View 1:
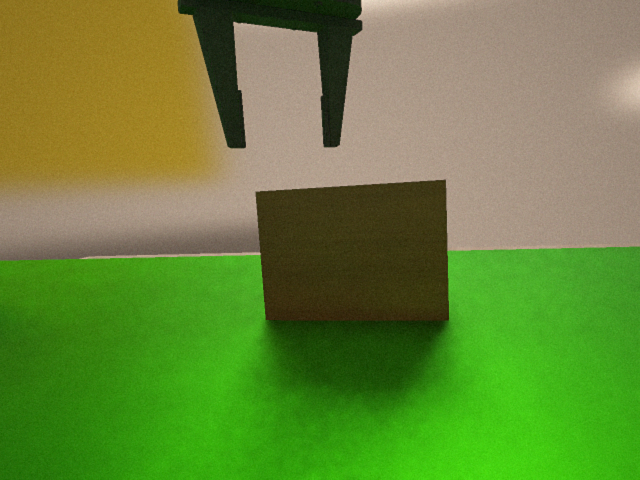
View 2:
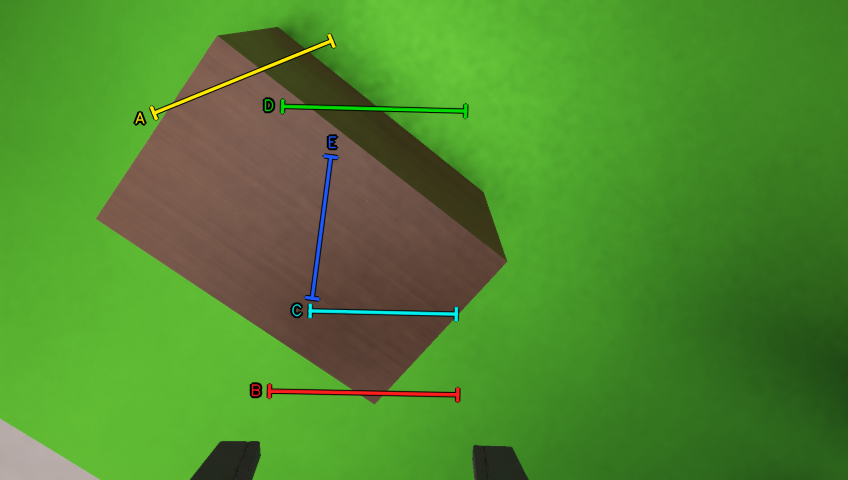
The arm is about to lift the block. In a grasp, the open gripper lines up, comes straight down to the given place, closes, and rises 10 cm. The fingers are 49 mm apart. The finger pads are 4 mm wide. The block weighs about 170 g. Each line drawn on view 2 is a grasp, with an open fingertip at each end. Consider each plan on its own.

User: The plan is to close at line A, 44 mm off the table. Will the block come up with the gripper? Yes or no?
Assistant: No

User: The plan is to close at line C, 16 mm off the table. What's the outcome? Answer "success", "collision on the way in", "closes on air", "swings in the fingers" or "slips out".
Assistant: slips out
